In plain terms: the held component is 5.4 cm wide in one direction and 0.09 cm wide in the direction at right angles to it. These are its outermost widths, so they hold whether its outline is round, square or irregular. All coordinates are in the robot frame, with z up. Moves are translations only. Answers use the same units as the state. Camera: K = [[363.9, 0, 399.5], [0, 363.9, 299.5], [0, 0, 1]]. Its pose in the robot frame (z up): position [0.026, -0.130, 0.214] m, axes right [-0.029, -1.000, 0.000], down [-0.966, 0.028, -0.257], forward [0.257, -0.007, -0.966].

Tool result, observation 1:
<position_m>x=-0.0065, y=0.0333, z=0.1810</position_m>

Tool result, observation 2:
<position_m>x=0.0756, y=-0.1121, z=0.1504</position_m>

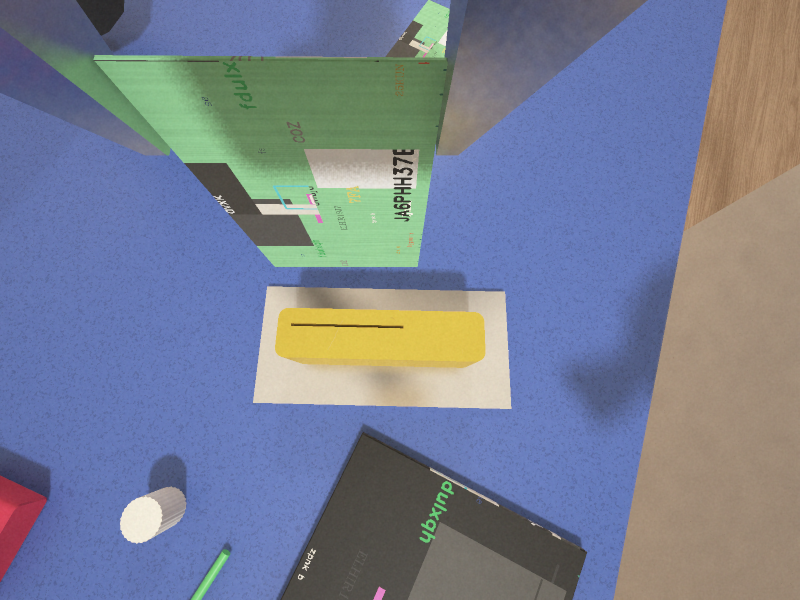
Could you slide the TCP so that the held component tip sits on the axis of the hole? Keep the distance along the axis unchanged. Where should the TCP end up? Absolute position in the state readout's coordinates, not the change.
x=0.0610, y=-0.1065, z=0.1504
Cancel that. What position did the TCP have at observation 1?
x=-0.0065, y=0.0333, z=0.1810
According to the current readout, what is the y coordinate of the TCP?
-0.1121 m
